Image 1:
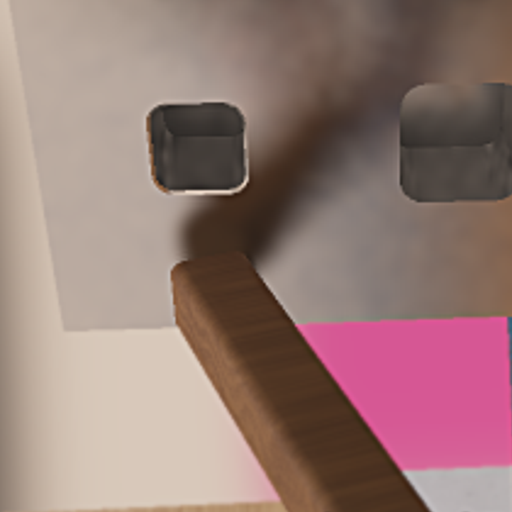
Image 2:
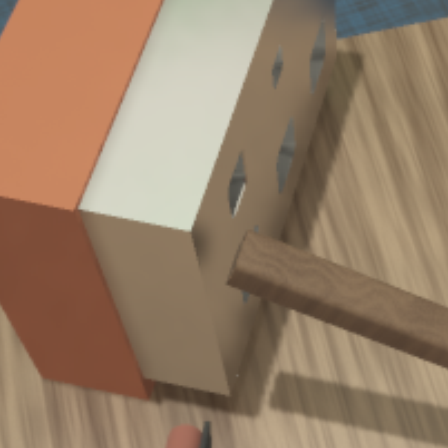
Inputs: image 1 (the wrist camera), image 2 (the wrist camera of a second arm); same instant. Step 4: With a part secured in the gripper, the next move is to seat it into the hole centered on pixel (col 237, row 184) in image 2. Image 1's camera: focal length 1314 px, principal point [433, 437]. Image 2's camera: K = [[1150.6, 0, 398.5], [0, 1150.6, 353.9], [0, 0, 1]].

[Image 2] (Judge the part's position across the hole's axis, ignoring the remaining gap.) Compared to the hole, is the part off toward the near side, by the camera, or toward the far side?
Toward the near side, 11.1 mm.

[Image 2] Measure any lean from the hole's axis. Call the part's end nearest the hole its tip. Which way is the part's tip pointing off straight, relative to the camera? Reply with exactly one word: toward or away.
toward

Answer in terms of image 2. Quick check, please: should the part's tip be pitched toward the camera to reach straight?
No

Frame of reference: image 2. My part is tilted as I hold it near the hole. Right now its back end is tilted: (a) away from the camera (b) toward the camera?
a

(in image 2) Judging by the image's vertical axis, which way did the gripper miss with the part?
Down

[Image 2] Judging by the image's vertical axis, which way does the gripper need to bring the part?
Up

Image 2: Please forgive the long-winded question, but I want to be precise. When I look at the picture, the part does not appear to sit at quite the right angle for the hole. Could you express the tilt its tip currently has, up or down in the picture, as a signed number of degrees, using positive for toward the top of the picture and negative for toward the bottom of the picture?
+10°
